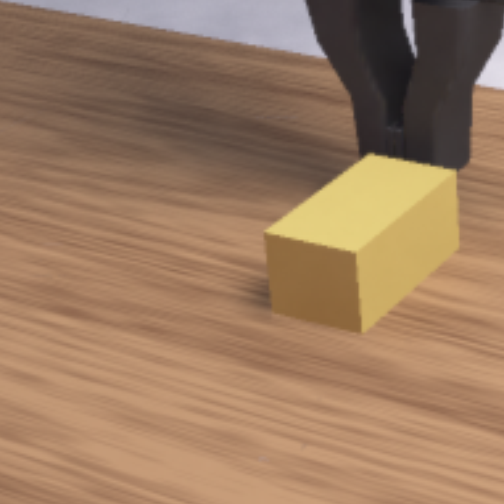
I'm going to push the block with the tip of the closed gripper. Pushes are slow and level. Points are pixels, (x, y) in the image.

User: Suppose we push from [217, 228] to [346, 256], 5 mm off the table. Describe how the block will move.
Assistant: It slides along with almost no turn.
